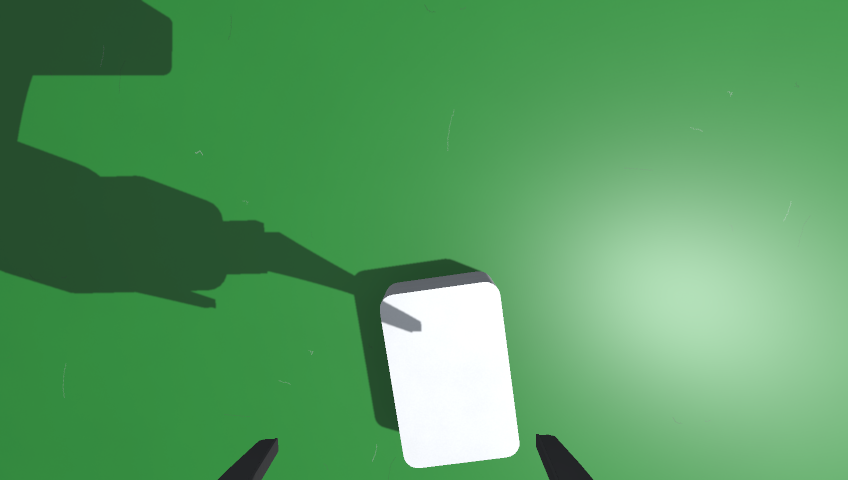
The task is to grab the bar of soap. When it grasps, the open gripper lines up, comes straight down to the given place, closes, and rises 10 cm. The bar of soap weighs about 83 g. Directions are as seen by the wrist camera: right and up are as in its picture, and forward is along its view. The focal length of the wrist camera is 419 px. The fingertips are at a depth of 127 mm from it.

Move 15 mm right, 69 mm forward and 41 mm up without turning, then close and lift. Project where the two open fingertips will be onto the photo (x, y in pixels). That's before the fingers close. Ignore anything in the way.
(361, 284) and (529, 280)

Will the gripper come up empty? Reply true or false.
true
